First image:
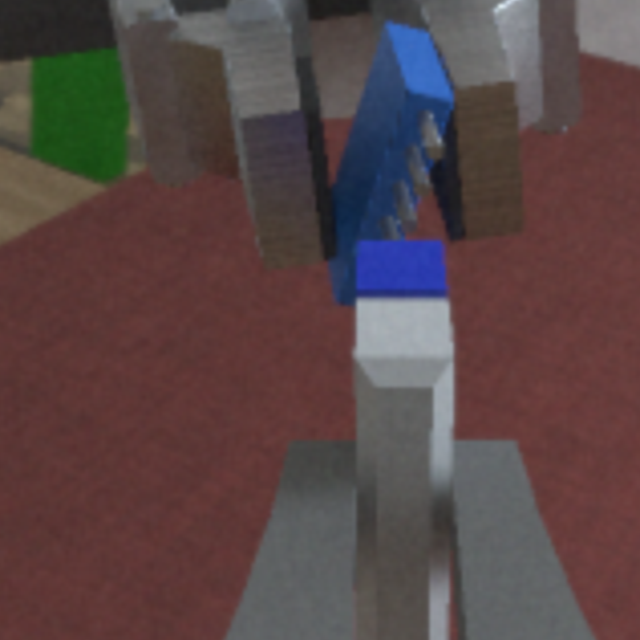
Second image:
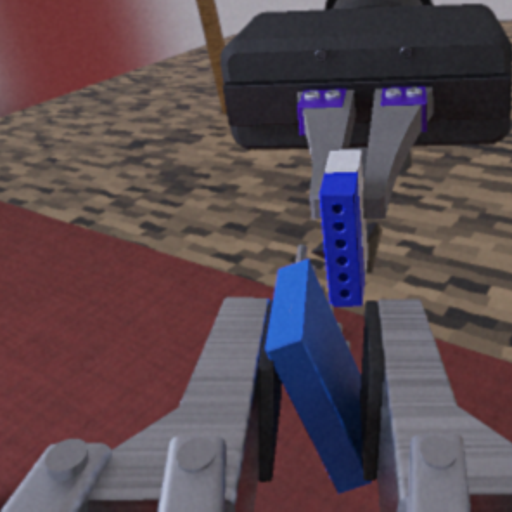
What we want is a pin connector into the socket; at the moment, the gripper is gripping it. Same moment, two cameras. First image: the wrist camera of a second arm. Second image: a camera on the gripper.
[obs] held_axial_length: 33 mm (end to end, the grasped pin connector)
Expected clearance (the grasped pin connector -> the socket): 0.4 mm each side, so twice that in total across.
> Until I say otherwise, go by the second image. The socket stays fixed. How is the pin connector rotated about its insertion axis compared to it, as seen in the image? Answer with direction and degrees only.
counterclockwise 17 degrees
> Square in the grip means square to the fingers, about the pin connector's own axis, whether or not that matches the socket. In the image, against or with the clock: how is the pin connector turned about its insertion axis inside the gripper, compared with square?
against the clock
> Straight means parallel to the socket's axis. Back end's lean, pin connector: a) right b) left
a
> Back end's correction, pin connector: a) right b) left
b
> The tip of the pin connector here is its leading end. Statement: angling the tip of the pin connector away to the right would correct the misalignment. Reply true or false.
true
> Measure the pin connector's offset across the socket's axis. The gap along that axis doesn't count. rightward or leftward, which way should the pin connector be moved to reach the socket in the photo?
rightward
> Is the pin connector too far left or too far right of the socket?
left
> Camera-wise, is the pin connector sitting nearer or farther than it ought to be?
nearer
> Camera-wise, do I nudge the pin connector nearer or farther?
farther
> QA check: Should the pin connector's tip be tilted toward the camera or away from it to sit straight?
The tip should be tilted 6° toward the camera.
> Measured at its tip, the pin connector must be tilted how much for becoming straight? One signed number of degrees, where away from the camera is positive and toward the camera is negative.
-6°
